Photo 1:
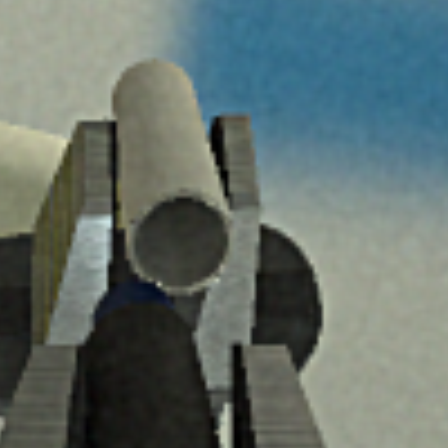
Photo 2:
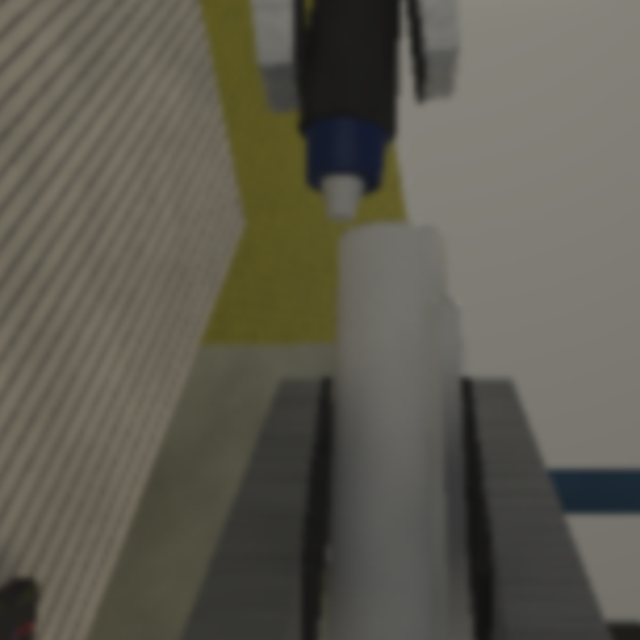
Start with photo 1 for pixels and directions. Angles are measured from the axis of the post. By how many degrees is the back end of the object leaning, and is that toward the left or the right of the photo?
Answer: 2°, toward the right.

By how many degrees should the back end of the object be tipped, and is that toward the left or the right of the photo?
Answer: 2°, toward the left.

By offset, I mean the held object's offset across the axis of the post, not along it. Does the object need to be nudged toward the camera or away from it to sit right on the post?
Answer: Away from it

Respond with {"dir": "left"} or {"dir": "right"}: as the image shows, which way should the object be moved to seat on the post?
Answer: {"dir": "left"}

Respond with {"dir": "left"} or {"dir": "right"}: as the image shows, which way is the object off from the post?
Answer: {"dir": "right"}
